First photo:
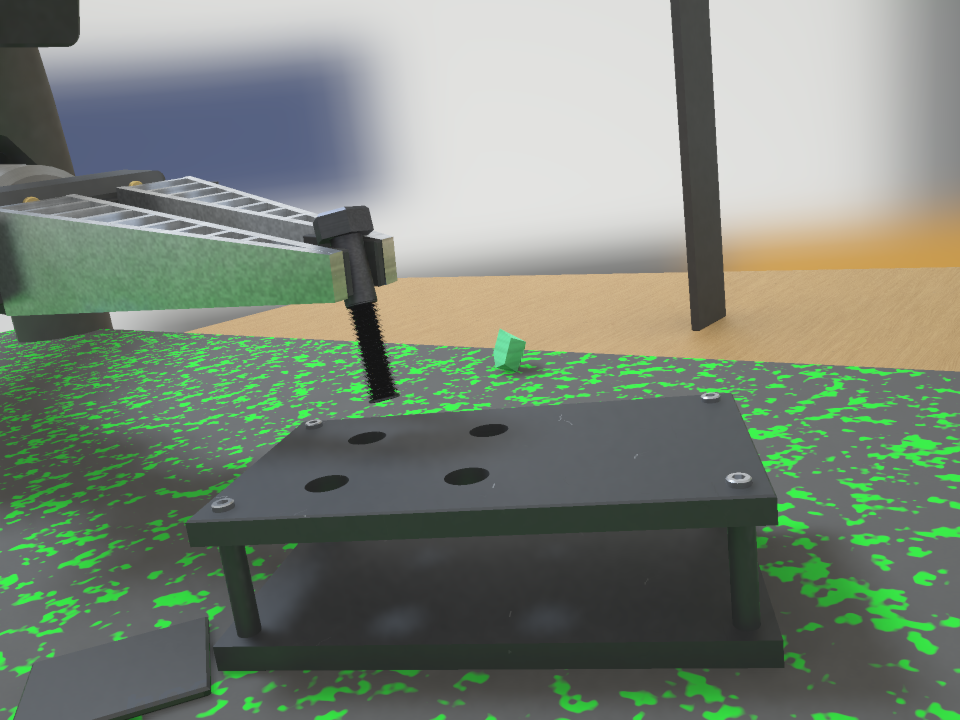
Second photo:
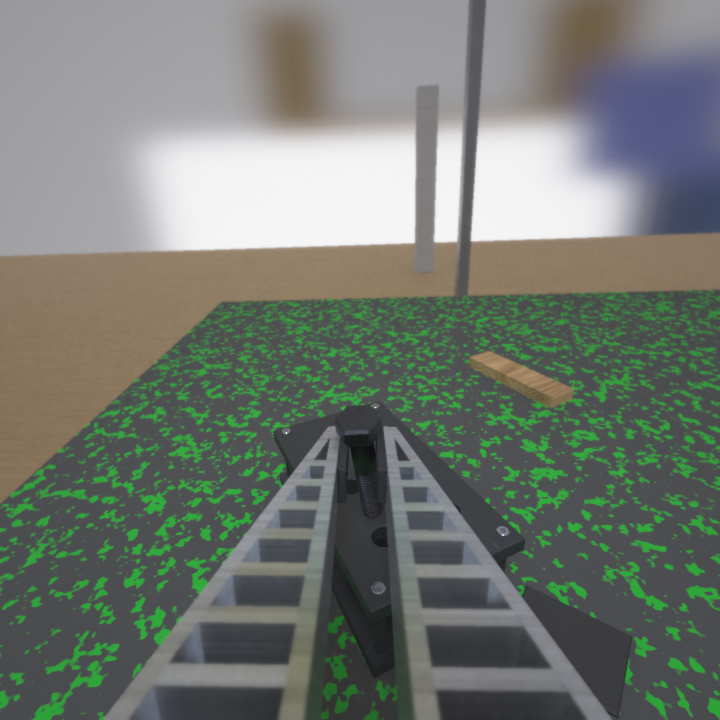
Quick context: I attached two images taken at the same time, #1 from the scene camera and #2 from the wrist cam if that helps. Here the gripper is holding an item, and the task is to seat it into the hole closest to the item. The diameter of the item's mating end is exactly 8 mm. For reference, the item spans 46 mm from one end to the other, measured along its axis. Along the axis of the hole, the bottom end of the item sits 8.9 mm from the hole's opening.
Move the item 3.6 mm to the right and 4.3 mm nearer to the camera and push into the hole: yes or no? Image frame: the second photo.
No. Tilt the item's tail end 5 deg to the right and 11 deg further from the camera, pivoting on its bottom. Then make that move, and push it straight in.
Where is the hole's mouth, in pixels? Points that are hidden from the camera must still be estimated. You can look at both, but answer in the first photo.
(367, 438)
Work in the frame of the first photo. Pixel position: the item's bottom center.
(384, 399)
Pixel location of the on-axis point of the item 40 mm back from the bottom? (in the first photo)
(345, 235)
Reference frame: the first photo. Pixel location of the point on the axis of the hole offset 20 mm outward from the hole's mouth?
(354, 357)
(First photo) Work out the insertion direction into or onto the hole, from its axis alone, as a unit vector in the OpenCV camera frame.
[0.12, 0.97, 0.23]
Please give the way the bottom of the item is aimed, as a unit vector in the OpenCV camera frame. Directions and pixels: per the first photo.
[0.23, 0.97, 0.05]
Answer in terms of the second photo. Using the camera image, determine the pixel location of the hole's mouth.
(383, 536)
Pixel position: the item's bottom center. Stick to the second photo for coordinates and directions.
(373, 509)
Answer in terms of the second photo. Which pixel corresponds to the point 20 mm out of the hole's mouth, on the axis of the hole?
(382, 493)
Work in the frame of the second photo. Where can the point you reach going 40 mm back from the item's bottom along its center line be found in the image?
(359, 430)
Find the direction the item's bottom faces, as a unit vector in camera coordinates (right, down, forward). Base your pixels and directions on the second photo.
[0.12, 0.80, 0.58]
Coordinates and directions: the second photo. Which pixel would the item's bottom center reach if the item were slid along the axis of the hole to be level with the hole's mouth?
(373, 528)
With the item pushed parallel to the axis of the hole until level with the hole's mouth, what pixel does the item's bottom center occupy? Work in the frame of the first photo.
(390, 434)
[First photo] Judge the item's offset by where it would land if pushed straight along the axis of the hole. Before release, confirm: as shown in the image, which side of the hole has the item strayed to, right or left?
Right
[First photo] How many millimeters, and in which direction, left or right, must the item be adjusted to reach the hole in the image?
5.5 mm, left
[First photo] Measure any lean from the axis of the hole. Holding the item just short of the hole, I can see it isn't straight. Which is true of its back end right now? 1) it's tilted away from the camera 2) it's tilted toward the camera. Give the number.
1
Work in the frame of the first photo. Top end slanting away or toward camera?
away
